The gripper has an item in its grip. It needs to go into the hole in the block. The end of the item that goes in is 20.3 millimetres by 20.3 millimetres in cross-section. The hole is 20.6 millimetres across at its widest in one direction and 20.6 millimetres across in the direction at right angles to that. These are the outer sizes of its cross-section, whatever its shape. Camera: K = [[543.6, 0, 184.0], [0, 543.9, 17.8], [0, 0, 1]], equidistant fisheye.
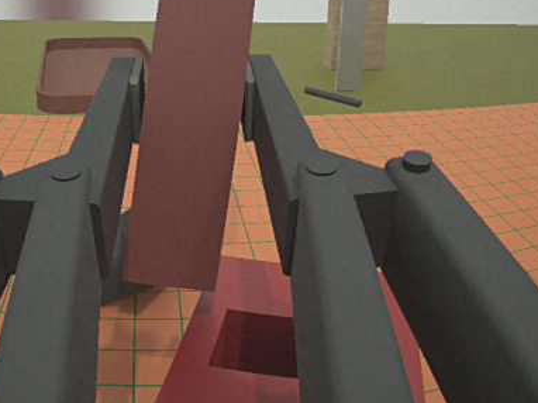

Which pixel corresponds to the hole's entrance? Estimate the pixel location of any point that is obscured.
(262, 342)

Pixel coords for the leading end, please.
(168, 271)

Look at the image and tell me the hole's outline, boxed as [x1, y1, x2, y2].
[207, 308, 310, 379]

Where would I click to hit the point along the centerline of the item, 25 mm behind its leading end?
(182, 169)

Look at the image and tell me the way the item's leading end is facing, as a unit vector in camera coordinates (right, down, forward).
[-0.13, 0.99, -0.11]

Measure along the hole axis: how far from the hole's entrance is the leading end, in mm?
11 mm

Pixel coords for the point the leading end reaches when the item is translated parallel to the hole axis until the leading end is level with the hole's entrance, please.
(168, 305)

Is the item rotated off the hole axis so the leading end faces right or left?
Left

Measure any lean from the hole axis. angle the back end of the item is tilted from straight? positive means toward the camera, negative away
-17°

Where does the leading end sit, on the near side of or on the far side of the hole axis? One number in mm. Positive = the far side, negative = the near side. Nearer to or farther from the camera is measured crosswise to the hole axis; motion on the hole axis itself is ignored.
12

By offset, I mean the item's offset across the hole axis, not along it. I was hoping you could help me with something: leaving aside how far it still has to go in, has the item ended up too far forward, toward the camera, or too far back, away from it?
back

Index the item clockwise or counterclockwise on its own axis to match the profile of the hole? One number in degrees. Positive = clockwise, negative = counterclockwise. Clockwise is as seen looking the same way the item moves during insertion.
15

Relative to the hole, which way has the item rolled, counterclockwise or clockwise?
Counterclockwise

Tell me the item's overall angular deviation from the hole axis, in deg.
18°
